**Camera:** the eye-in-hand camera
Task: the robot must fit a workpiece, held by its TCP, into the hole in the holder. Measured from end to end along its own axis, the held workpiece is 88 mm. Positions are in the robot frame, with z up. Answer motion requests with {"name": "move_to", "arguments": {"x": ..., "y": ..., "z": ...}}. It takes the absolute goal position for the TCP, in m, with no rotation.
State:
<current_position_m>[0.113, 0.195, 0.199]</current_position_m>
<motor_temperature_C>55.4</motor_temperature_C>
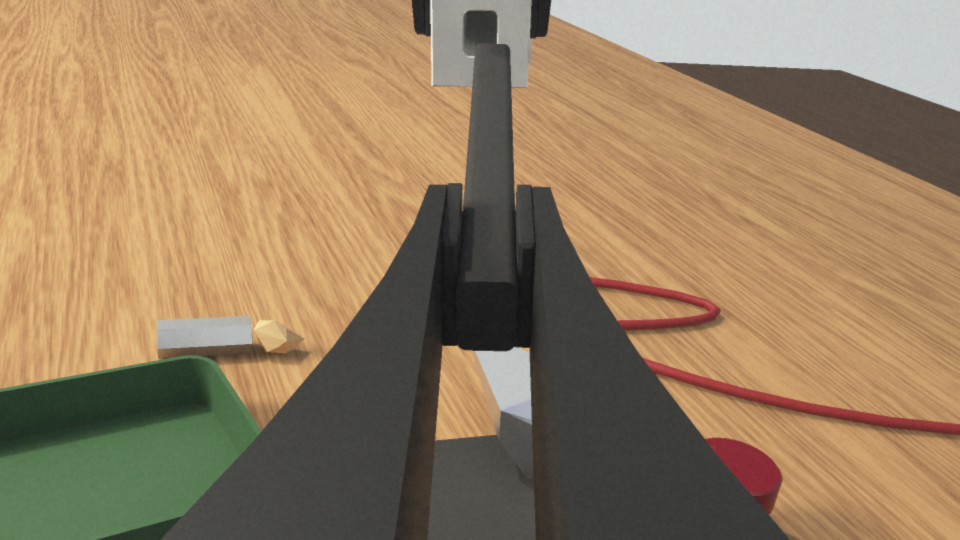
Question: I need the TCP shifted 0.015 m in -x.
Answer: {"name": "move_to", "arguments": {"x": 0.098, "y": 0.195, "z": 0.199}}
